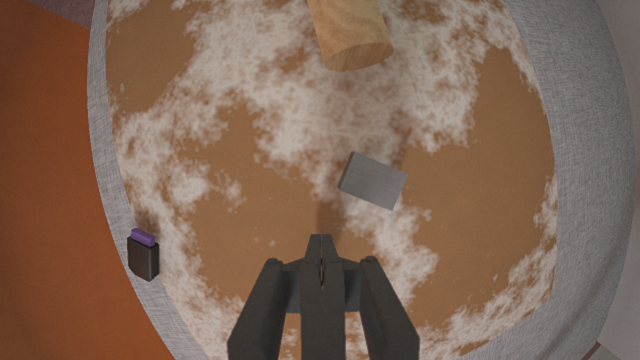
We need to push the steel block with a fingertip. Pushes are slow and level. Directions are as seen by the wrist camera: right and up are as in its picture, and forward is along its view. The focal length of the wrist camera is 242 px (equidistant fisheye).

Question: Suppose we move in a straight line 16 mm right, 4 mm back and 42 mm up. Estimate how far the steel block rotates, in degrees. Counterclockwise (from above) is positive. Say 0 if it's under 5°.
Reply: -45

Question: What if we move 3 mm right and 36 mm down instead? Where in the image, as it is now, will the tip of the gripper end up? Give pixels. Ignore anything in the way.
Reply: (326, 304)

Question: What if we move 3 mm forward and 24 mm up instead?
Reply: (321, 209)

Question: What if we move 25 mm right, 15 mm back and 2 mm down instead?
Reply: (367, 261)

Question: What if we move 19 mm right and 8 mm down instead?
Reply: (352, 262)

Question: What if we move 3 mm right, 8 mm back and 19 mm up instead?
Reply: (326, 222)
